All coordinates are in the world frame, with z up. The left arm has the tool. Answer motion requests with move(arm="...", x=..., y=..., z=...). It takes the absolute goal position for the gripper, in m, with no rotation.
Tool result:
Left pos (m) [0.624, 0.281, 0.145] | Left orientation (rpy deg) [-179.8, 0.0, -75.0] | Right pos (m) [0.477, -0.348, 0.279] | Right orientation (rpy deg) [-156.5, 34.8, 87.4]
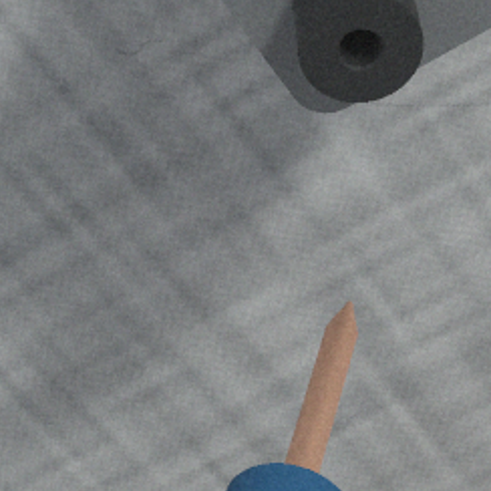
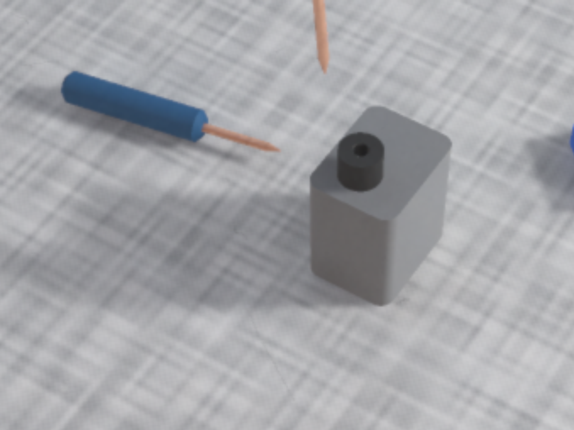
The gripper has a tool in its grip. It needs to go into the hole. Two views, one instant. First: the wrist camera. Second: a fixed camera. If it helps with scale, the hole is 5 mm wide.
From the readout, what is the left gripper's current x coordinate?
0.624 m

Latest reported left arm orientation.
[-179.8, 0.0, -75.0]

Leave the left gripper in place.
move(arm="left", x=0.624, y=0.281, z=0.145)

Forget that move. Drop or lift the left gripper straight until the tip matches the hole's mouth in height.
move(arm="left", x=0.624, y=0.281, z=0.111)
